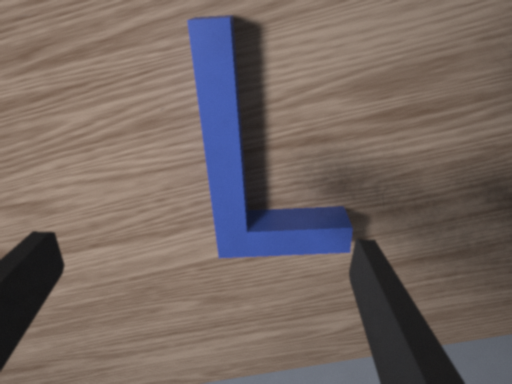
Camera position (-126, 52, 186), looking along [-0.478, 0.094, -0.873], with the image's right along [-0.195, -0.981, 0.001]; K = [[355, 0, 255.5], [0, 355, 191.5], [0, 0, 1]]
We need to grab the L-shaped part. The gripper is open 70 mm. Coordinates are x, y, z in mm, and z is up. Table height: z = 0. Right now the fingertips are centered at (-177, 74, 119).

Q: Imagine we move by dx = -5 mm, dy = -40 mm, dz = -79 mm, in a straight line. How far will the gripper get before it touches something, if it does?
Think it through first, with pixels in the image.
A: Path of the gripper's tip: (207, 252) to (320, 130)
Height above the table: 119 mm to 40 mm
Nothing is in the way.
Answer: All the way
